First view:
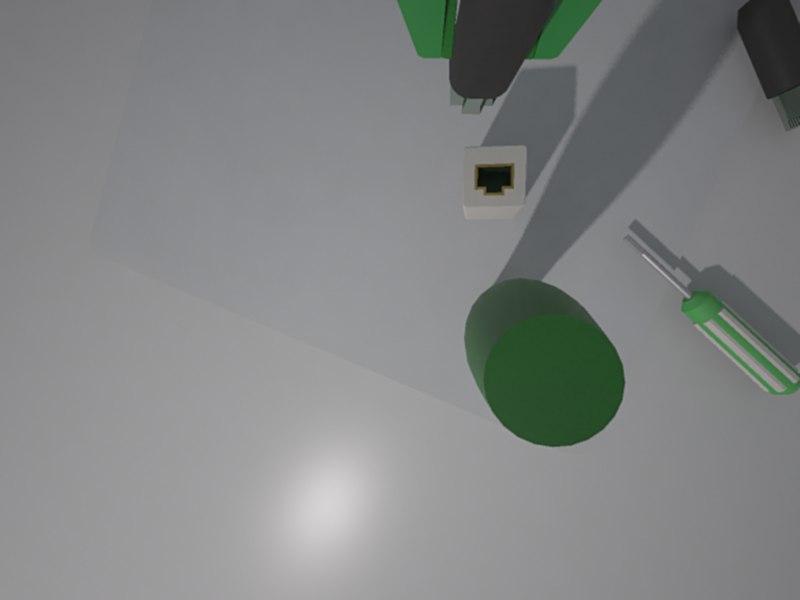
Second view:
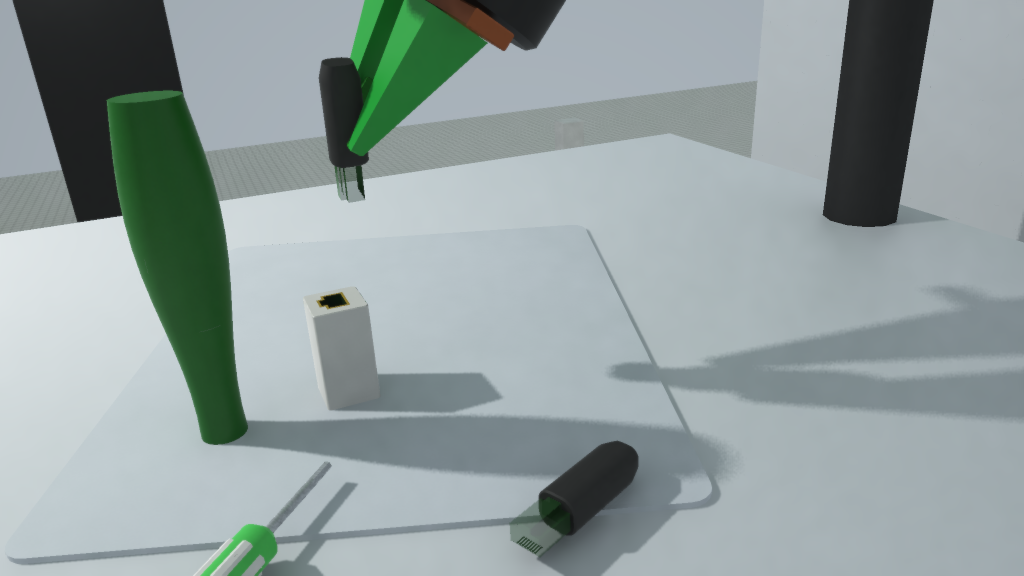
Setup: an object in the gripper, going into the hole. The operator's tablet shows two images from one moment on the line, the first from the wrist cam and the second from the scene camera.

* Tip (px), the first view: (471, 93)
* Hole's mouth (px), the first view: (494, 176)
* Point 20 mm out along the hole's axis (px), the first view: (497, 163)
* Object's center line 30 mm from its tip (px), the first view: (492, 35)
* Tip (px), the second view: (353, 196)
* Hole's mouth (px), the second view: (334, 300)
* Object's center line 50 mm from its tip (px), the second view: (338, 68)
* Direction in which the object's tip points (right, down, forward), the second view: [0.00, 0.85, 0.53]
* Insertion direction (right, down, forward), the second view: [0.05, 0.91, 0.41]
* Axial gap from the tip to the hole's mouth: 39 mm
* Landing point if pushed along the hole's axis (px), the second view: (365, 286)
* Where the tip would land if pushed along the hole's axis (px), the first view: (471, 136)
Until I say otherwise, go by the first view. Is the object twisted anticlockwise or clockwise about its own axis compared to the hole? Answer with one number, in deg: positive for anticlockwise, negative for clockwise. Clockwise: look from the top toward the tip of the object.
-1
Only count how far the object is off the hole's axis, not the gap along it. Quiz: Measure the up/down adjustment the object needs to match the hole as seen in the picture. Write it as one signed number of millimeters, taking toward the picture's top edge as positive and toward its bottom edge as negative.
-15 mm
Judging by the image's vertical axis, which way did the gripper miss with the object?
Up
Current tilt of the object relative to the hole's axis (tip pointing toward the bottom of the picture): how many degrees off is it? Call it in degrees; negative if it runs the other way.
-1
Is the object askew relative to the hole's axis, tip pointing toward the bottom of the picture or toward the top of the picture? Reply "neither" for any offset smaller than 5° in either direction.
neither
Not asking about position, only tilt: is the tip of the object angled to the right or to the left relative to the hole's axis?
Left
